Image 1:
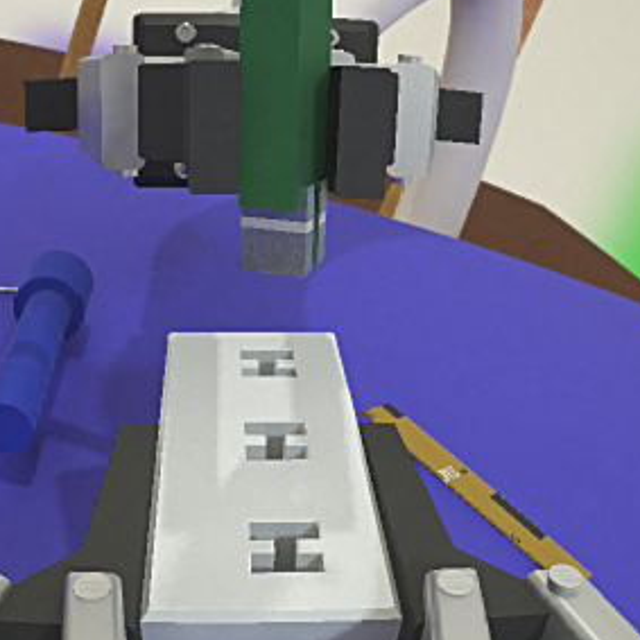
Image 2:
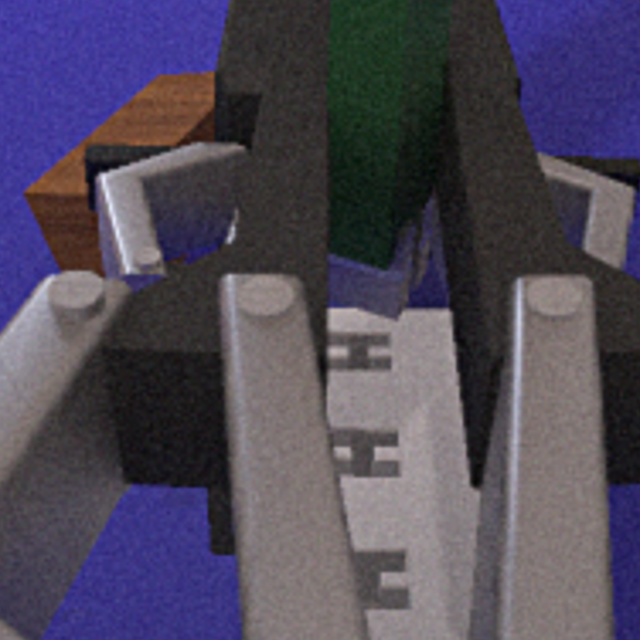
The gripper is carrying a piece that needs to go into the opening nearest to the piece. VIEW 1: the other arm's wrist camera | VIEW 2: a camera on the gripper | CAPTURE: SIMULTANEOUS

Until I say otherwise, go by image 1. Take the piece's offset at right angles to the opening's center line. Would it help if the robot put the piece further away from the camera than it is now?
No

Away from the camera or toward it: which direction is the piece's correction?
Toward the camera.

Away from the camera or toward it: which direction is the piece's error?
Away from the camera.

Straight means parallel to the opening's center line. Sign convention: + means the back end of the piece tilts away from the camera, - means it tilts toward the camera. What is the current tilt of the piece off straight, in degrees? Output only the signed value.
+9
